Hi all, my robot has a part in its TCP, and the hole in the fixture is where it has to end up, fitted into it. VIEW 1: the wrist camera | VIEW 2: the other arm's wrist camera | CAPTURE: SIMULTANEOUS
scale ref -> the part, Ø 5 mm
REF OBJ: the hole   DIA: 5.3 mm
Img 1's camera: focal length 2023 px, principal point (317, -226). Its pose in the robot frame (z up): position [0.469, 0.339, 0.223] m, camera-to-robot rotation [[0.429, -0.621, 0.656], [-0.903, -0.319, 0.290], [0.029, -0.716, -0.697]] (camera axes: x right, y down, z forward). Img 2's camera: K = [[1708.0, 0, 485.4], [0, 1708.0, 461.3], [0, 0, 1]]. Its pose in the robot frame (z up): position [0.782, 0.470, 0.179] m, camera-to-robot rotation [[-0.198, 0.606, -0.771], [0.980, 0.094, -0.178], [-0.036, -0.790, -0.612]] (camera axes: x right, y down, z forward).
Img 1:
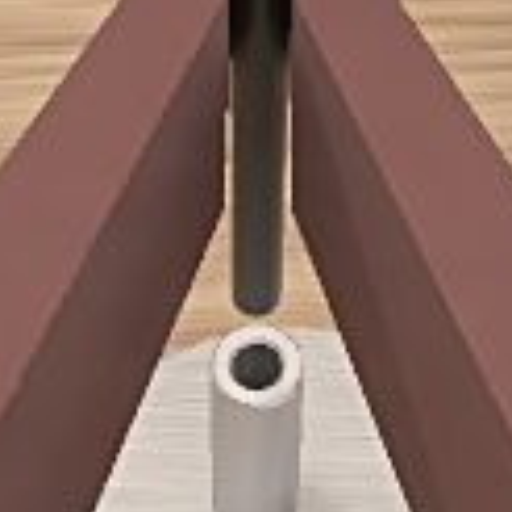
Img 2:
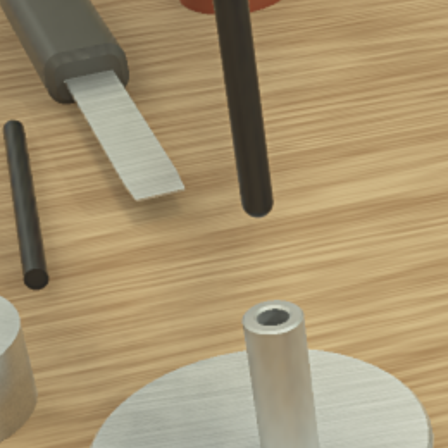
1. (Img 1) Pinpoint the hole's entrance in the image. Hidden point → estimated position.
(257, 364)
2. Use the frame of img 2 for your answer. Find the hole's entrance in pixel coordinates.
(272, 315)
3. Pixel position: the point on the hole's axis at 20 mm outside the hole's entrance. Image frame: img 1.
(258, 256)
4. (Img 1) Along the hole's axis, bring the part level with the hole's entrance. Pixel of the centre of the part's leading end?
(254, 390)
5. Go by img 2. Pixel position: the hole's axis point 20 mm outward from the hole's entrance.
(257, 203)
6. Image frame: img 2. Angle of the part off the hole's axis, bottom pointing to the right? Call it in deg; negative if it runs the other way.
0
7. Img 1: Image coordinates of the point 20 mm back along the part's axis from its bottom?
(257, 184)
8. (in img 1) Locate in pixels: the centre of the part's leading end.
(256, 304)
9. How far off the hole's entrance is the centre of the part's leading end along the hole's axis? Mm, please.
16.3 mm
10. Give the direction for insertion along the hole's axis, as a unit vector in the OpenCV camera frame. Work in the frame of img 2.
[0.04, 0.79, 0.61]
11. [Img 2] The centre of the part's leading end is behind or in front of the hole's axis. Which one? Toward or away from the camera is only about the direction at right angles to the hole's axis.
behind
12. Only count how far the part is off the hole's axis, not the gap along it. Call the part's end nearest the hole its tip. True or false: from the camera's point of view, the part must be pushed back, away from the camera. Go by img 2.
False
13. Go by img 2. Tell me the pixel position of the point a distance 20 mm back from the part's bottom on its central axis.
(243, 95)
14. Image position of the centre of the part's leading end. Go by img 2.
(259, 215)
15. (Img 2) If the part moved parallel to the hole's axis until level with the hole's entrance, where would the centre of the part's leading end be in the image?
(271, 305)
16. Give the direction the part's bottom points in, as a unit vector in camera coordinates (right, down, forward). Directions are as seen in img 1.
[-0.03, 0.72, 0.70]
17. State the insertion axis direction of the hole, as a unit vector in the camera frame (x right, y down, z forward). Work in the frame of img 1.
[-0.03, 0.72, 0.70]
